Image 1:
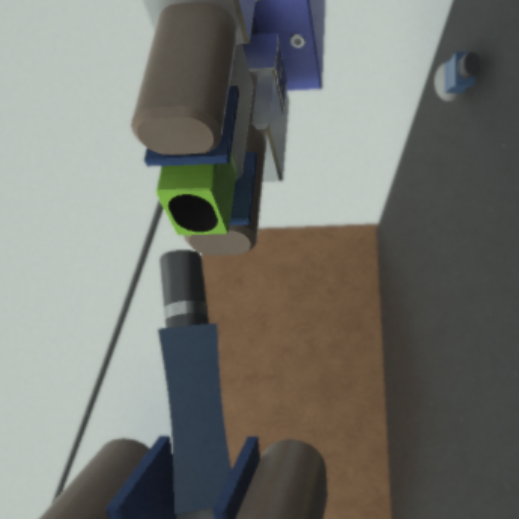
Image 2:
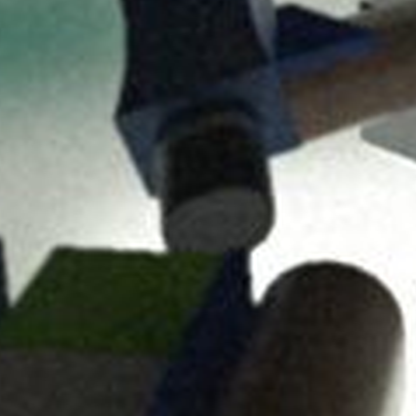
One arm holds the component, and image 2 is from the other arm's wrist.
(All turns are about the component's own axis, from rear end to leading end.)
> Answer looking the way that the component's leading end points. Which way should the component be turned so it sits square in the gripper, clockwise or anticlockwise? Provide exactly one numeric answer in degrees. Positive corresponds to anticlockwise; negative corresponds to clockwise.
18

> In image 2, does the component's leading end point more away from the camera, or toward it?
Toward
